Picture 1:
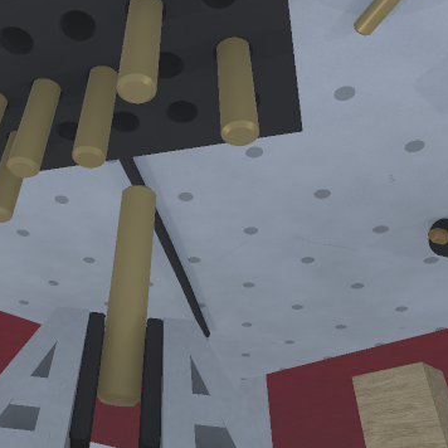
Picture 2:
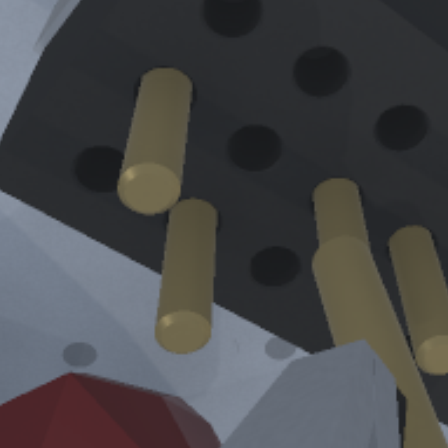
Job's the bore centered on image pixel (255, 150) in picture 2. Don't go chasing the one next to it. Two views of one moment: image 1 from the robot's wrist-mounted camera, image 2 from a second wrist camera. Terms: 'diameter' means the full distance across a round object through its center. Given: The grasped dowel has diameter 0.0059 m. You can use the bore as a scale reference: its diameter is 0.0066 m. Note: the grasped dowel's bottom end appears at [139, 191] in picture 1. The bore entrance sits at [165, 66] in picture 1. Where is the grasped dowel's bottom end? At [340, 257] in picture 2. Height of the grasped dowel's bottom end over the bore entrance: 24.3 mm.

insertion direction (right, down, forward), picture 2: [-0.15, -0.44, 0.88]
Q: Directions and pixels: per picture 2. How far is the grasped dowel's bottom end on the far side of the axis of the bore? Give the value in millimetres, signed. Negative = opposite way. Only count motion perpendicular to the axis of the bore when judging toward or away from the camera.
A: -1.0
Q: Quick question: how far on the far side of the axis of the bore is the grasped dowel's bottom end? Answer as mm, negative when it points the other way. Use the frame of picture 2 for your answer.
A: -1.0
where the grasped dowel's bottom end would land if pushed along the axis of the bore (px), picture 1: [148, 95]
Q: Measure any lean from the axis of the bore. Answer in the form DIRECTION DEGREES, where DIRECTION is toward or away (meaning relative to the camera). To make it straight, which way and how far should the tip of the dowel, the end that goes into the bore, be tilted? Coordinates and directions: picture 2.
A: toward 2
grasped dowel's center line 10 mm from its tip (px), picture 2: [362, 320]
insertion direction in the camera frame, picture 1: [0.09, -0.74, 0.66]
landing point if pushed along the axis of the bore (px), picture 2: [321, 136]
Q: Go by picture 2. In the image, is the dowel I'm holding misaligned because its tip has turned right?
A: No
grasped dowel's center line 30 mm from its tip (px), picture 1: [119, 383]
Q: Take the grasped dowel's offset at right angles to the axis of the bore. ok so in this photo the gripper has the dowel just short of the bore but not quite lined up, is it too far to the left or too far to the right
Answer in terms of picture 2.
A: too far to the right
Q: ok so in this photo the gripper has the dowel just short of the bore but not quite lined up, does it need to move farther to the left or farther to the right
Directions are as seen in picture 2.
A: farther to the left
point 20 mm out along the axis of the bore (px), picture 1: [161, 144]
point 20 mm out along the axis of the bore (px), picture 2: [257, 248]
